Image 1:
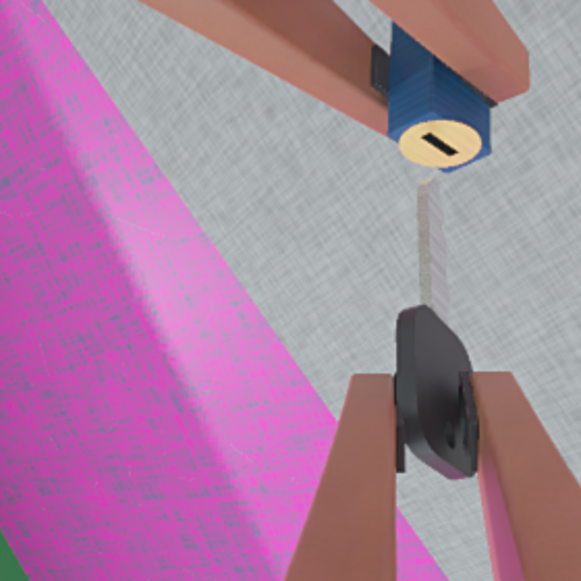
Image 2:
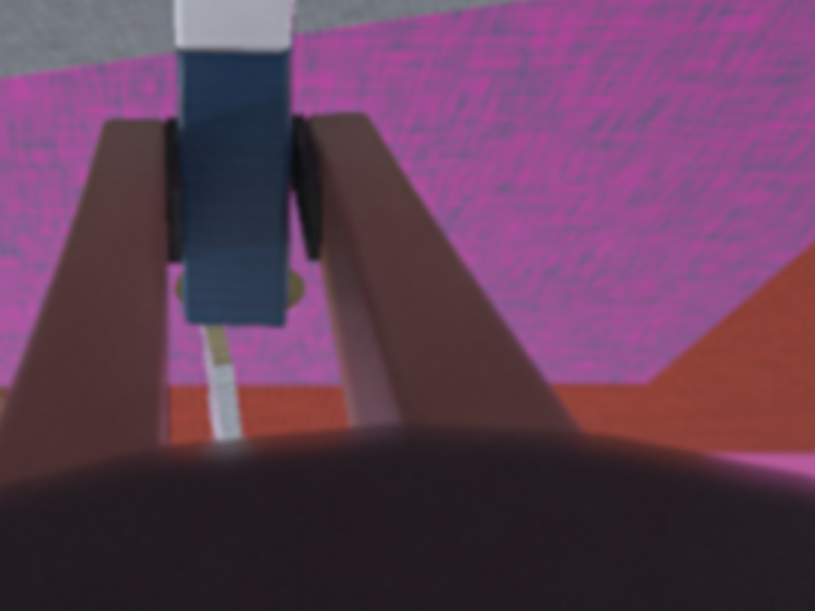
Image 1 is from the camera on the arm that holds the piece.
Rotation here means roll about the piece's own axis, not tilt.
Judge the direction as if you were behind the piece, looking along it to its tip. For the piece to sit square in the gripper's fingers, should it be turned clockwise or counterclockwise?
Clockwise

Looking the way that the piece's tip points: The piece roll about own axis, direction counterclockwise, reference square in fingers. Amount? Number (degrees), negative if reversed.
26

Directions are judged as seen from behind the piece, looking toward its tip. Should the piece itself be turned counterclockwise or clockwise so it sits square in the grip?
Clockwise

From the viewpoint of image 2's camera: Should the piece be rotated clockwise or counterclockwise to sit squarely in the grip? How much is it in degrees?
26° counterclockwise
